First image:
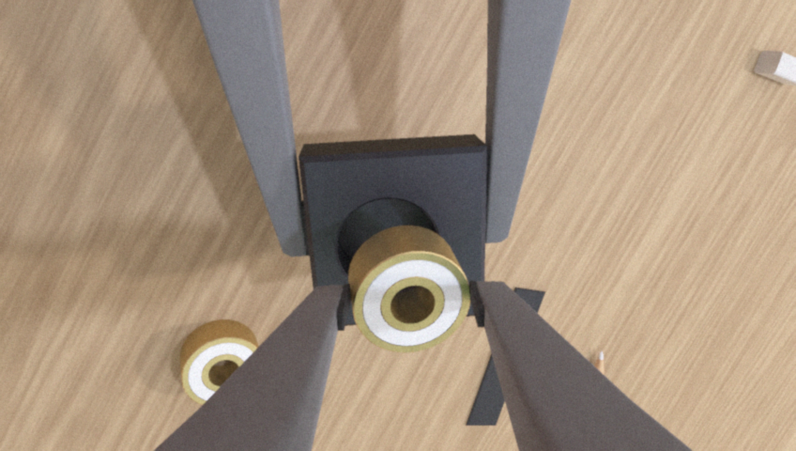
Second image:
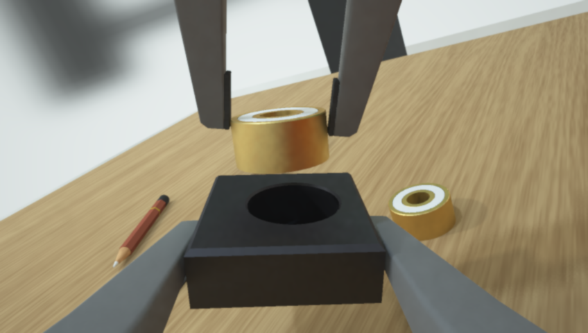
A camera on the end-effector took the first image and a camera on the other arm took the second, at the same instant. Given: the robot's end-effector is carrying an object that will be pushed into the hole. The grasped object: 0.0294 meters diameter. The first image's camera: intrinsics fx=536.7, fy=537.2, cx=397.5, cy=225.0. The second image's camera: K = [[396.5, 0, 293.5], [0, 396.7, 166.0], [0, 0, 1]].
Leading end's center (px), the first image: (402, 274)
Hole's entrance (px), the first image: (388, 248)
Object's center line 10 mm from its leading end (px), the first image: (409, 294)
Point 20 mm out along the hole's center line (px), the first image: (392, 279)
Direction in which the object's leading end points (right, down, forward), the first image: [-0.16, -0.42, 0.89]
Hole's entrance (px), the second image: (293, 201)
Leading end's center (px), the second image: (282, 159)
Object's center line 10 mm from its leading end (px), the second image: (279, 128)
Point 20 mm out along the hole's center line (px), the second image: (292, 141)
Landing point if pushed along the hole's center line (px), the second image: (283, 198)
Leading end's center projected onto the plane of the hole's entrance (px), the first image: (399, 254)
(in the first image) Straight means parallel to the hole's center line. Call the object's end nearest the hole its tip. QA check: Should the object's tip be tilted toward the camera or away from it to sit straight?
The tip should be tilted 5° away from the camera.
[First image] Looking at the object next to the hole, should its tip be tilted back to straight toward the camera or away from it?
Its tip should be tilted back away from the camera.
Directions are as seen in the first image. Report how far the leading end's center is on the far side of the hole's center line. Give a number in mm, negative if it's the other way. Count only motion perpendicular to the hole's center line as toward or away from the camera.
3
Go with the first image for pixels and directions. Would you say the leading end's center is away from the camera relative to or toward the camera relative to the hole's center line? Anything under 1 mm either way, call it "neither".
Away
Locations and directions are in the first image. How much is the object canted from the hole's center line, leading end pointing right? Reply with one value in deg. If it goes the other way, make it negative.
-4
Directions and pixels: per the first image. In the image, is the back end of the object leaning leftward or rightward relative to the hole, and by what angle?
Rightward, 4°
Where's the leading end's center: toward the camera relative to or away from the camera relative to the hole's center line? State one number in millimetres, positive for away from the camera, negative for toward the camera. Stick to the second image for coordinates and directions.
2
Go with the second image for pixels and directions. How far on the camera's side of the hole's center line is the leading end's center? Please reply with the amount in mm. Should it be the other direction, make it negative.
-2
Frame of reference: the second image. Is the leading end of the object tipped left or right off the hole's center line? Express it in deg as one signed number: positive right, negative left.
5
